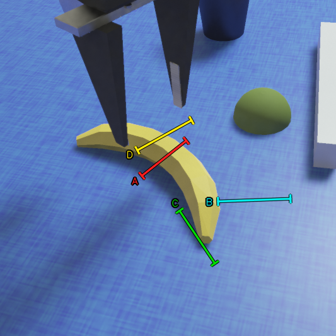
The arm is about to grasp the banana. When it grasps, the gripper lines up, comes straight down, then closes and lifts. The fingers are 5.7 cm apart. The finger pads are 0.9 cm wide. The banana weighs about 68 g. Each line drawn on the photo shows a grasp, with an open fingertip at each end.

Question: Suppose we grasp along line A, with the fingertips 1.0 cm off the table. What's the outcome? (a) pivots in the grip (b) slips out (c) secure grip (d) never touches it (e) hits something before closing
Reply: c
